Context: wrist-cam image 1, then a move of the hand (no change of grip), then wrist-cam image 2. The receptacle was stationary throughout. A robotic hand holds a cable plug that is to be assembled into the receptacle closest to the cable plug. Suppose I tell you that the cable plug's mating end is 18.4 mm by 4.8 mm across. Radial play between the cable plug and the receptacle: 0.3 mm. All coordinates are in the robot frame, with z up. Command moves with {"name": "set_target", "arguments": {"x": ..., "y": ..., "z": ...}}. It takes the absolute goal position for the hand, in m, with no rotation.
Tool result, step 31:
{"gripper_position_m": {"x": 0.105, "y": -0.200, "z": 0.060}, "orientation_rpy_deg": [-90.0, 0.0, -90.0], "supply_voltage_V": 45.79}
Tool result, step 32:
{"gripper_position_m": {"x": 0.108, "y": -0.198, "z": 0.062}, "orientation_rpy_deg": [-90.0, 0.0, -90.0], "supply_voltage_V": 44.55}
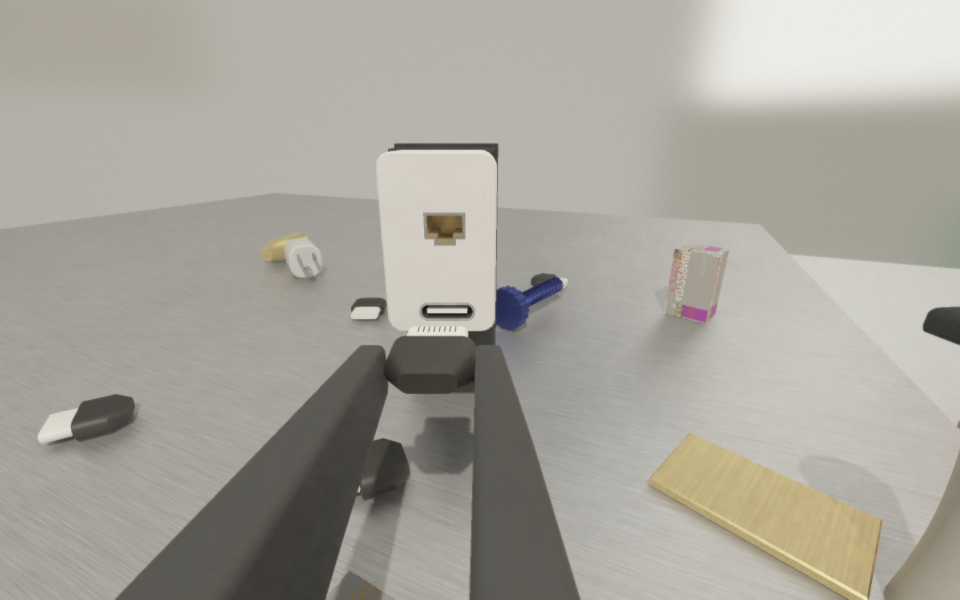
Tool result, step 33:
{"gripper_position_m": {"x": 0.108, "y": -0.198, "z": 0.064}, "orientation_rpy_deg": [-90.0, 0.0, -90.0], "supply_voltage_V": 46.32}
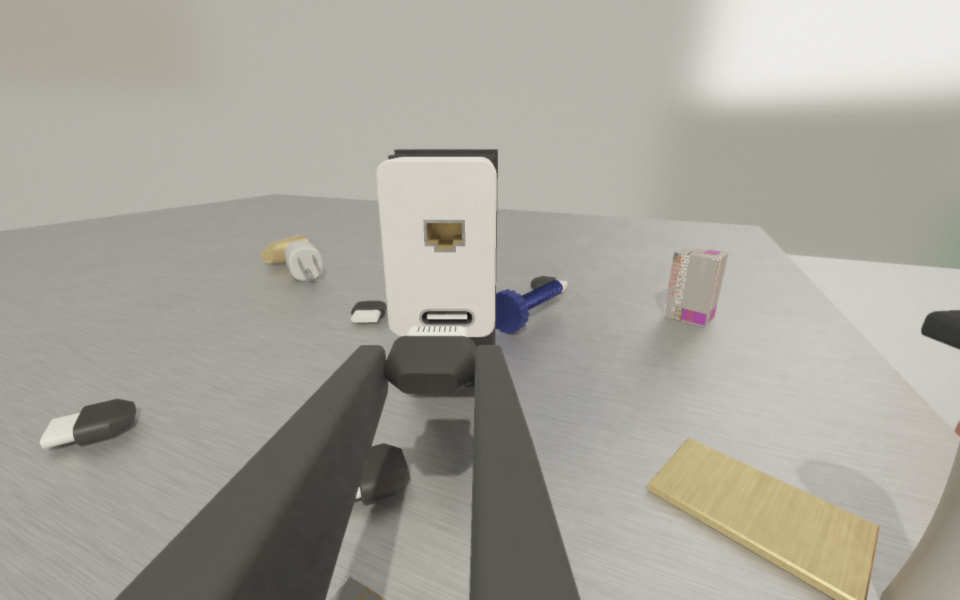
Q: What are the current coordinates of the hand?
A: {"x": 0.108, "y": -0.198, "z": 0.064}
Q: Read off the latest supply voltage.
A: 46.32 V
